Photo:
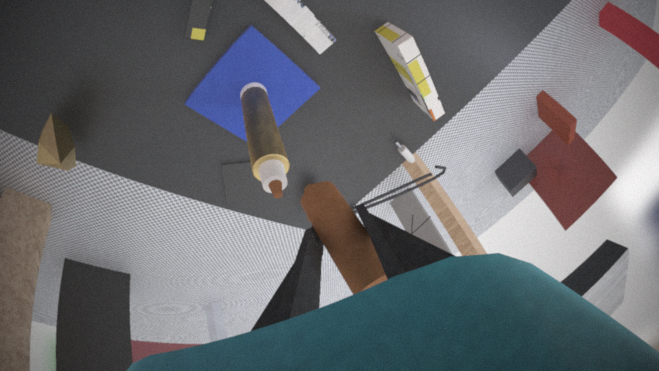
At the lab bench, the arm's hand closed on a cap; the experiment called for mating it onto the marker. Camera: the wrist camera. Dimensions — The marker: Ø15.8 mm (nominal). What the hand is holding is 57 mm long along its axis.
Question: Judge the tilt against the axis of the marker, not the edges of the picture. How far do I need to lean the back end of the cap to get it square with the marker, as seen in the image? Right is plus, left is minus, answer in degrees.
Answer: -8°
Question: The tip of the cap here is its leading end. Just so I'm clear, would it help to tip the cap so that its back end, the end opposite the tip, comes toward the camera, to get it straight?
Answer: No
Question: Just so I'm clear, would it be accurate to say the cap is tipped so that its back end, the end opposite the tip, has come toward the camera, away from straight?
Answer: Yes
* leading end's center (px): [318, 195]
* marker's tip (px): [278, 195]
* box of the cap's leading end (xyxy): [300, 180, 335, 209]
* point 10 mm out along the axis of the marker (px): [282, 210]
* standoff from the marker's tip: 8.9 mm
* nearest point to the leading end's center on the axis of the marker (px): [281, 208]
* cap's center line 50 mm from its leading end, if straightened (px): [353, 281]
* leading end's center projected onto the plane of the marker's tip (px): [313, 183]
